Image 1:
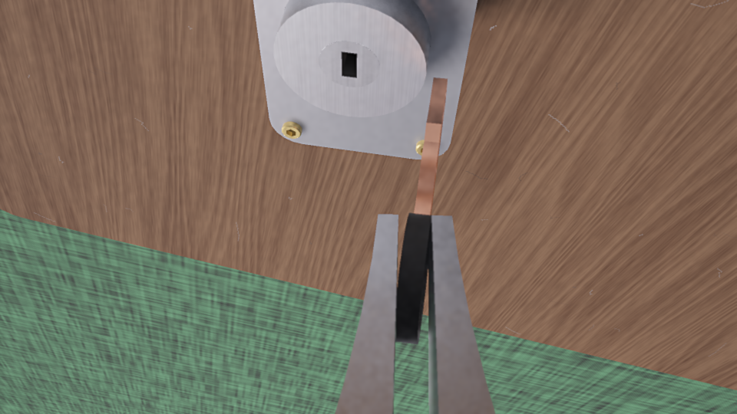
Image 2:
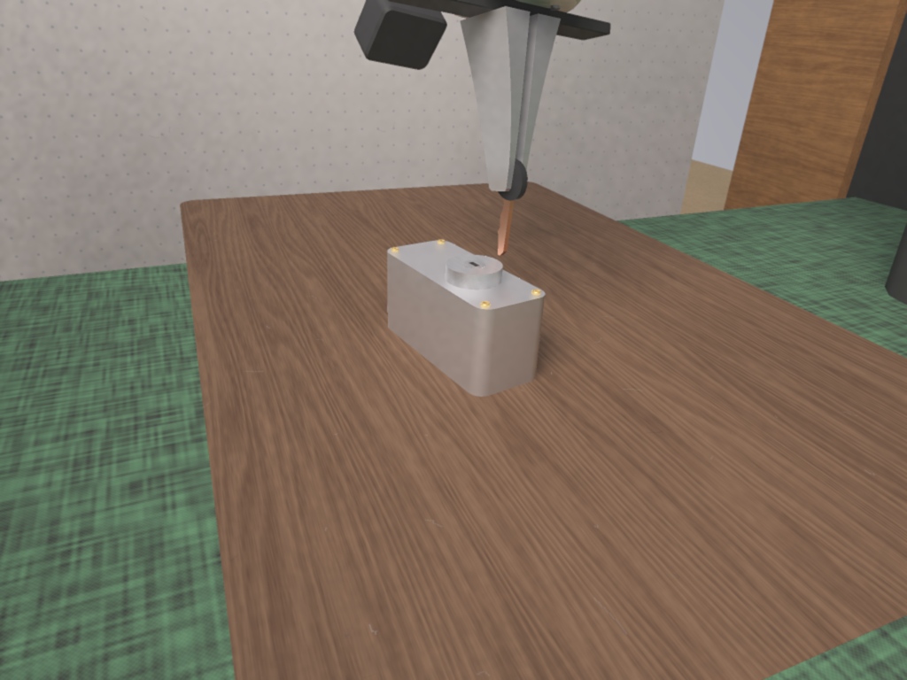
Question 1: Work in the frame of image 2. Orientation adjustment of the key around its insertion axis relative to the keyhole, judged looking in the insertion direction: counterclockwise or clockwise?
clockwise
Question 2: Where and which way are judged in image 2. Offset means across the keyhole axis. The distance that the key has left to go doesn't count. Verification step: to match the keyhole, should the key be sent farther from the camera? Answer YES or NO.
NO
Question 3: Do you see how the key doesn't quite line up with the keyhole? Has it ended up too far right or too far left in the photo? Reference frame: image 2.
It's ended up too far right.
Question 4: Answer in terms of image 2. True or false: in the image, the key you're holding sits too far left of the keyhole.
False
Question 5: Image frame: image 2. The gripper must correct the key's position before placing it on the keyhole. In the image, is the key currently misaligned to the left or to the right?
To the right
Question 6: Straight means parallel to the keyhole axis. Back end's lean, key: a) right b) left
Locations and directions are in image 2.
a
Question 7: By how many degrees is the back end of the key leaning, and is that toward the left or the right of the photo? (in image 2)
3°, toward the right.
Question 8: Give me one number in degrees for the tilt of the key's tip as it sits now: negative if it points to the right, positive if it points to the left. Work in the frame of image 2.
+3°
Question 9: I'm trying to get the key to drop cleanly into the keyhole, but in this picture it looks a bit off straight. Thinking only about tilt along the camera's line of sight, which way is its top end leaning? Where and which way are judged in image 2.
Toward the camera
